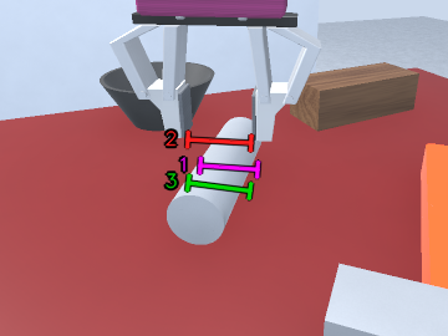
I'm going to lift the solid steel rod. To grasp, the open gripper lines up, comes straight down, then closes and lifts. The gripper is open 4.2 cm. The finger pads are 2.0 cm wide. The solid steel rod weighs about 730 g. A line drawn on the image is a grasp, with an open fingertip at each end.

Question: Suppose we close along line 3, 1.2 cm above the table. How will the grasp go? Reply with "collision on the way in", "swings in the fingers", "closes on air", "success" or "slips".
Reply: success
